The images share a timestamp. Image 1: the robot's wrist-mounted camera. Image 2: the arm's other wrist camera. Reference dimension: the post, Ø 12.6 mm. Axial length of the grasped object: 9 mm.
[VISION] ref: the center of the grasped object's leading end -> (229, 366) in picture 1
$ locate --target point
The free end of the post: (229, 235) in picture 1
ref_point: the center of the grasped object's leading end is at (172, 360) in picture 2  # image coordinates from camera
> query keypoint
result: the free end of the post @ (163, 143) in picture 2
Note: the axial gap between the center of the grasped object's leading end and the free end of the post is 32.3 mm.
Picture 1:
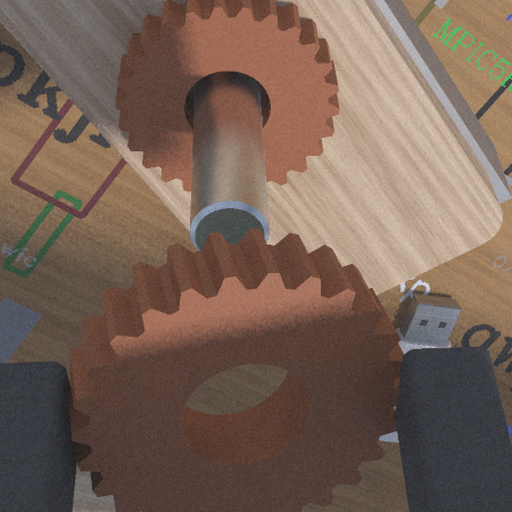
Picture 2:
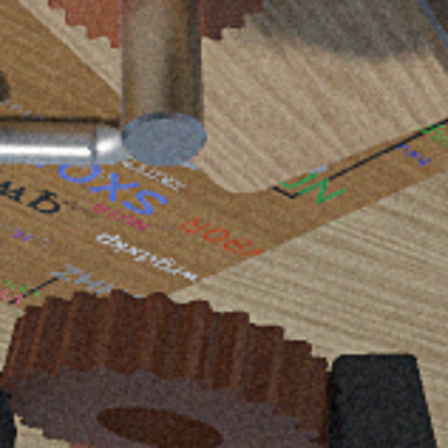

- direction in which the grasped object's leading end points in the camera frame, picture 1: [-0.20, -0.48, 0.85]
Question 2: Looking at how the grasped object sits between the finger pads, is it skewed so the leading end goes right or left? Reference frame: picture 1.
left
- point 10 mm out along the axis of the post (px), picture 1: (230, 278)
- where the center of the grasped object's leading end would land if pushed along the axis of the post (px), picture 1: (227, 212)
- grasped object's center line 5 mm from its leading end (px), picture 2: (165, 396)
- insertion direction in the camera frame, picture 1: [0.00, -0.58, 0.81]
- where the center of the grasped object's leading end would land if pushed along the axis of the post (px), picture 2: (165, 162)
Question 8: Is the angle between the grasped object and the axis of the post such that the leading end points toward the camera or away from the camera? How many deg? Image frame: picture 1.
away, 6°
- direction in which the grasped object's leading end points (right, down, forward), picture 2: [0.18, -0.85, 0.50]
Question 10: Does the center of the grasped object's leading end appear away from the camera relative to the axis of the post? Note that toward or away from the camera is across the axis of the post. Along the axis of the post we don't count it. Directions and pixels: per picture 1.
no
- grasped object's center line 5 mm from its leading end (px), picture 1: (238, 392)
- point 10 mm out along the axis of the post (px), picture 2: (165, 199)
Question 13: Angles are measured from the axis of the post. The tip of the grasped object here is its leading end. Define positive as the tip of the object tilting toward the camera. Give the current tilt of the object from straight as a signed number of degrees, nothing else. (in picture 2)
6
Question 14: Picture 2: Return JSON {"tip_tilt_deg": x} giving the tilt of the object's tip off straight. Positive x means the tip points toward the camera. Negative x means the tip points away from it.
{"tip_tilt_deg": 6}
